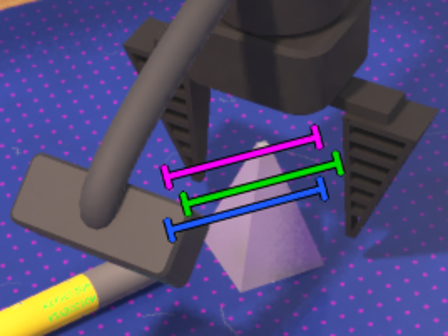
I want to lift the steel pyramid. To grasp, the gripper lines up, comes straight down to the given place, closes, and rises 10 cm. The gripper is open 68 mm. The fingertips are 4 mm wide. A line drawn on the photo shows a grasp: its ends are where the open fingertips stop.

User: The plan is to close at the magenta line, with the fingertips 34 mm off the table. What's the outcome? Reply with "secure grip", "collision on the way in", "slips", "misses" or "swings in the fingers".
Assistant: misses
